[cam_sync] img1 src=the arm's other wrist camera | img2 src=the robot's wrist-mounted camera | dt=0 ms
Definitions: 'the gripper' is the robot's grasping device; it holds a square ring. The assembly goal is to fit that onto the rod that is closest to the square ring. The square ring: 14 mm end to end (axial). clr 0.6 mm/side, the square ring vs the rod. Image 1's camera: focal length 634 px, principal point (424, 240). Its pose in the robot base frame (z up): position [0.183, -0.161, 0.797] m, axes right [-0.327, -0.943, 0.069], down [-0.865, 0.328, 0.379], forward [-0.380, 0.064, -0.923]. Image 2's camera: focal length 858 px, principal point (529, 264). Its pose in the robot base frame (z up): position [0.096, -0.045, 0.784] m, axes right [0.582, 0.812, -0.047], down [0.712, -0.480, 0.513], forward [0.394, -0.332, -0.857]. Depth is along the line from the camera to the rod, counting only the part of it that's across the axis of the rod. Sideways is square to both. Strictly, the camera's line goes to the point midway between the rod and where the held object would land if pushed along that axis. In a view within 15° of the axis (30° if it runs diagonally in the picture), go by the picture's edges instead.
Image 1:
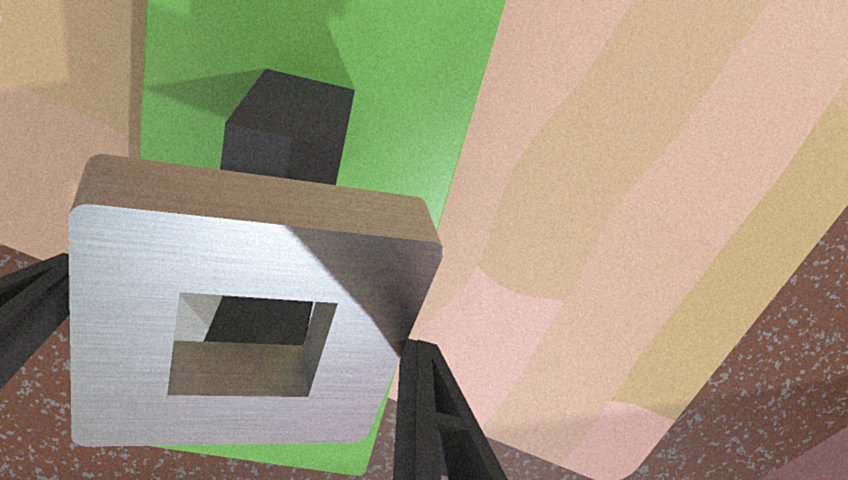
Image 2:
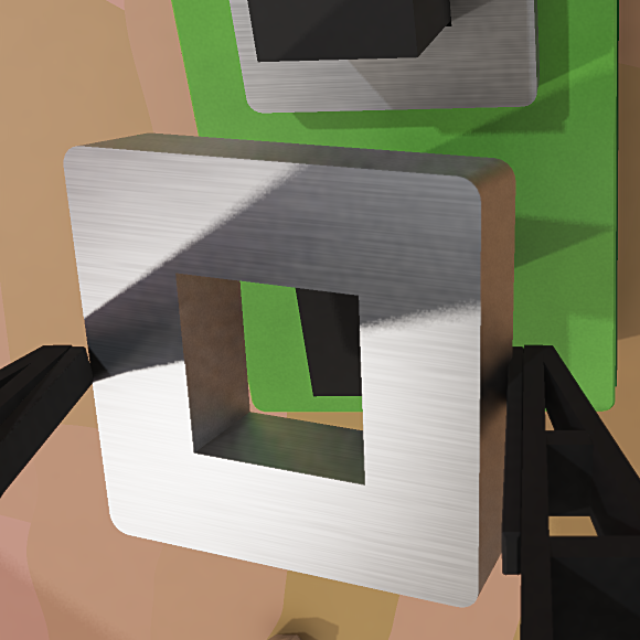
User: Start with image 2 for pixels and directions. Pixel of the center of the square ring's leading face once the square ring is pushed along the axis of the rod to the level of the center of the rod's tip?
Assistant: (361, 271)
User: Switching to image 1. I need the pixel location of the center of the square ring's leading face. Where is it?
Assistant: (249, 297)
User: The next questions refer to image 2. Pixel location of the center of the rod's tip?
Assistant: (372, 336)
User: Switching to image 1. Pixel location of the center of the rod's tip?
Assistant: (276, 189)
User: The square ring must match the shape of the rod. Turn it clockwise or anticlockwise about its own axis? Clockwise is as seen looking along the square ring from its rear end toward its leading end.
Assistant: anticlockwise
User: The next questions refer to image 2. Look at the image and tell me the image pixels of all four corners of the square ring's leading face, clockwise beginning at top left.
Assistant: (134, 131), (516, 159), (509, 551), (172, 484)
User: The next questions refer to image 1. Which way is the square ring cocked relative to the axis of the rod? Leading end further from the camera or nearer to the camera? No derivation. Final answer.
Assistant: nearer
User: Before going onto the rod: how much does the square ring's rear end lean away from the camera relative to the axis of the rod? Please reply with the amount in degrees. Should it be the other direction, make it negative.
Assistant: 6.1
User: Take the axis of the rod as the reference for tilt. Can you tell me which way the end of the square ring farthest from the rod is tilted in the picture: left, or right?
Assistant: Right
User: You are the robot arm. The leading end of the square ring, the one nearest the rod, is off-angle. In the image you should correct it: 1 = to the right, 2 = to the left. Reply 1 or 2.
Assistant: 1
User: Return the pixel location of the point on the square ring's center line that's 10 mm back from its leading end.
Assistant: (250, 334)
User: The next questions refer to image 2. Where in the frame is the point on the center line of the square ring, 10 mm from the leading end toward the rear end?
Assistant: (286, 368)
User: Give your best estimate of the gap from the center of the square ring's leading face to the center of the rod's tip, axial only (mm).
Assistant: 24.9 mm
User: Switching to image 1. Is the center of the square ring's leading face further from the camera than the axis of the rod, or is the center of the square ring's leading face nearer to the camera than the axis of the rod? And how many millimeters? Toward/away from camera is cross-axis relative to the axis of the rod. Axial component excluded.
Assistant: further, 12.5 mm
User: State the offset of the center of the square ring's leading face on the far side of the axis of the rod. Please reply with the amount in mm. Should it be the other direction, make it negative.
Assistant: 12.5
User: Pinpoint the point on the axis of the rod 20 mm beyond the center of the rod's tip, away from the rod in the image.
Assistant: (260, 230)
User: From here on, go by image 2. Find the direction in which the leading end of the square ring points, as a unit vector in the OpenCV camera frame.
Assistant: [0.28, -0.27, 0.92]
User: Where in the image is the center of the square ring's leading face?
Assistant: (323, 342)
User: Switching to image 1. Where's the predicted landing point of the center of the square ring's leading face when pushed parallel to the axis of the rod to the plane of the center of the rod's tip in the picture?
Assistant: (270, 238)
